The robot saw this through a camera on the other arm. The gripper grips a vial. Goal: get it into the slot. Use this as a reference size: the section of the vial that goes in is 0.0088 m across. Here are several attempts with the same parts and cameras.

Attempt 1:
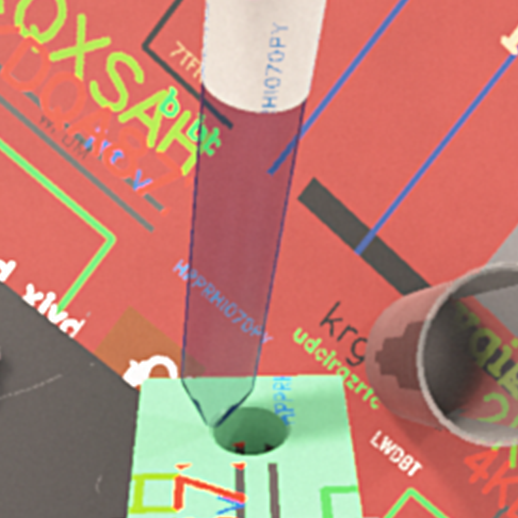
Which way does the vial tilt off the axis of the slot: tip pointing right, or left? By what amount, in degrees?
Left, 7°
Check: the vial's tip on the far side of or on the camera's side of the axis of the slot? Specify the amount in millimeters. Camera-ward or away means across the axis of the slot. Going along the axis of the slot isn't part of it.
Camera's side, 0.3 mm
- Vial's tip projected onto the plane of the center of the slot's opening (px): x=213, y=430

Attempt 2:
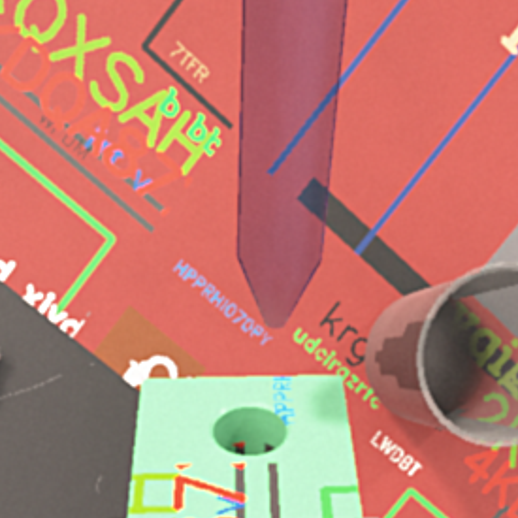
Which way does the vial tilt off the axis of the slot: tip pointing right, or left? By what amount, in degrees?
Left, 2°
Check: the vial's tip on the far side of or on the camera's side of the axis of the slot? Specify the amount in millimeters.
Camera's side, 2.4 mm
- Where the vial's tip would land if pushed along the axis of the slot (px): x=273, y=440
